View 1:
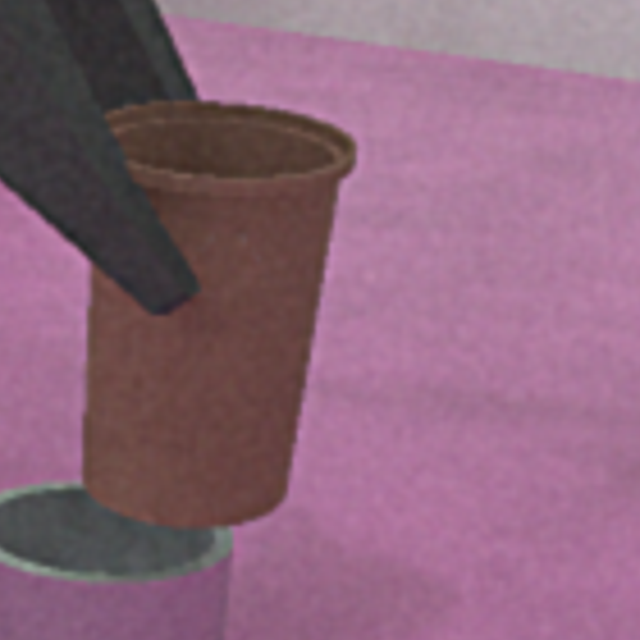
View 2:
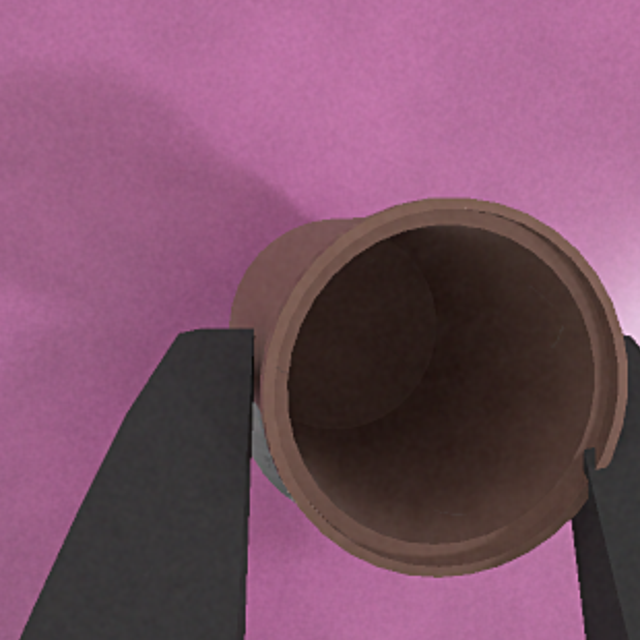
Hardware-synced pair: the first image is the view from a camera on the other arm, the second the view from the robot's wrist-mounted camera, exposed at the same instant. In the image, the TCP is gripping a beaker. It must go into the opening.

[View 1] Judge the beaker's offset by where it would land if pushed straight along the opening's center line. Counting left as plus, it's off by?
-12 mm

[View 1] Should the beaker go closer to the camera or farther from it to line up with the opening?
Closer

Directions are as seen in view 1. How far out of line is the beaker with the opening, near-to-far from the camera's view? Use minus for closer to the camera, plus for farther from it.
+3 mm

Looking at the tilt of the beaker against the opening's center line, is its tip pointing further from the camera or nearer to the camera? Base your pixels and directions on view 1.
Further

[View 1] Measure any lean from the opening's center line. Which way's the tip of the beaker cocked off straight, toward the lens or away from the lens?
Away

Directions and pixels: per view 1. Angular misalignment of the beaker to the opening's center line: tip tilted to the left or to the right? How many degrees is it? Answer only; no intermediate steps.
Left, 1°

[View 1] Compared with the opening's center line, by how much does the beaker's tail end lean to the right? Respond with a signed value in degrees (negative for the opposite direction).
1
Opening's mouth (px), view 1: x=97, y=528
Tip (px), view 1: x=183, y=480
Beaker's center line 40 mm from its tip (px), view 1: x=212, y=209
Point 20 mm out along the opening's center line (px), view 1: x=106, y=396
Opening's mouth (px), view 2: x=373, y=392
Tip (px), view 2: x=337, y=327
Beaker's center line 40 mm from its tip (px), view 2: x=422, y=373
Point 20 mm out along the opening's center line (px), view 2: x=397, y=426
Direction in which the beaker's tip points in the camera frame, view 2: [-0.23, -0.08, 0.97]
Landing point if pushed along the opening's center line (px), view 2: x=331, y=319
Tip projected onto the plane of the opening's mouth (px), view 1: x=179, y=526
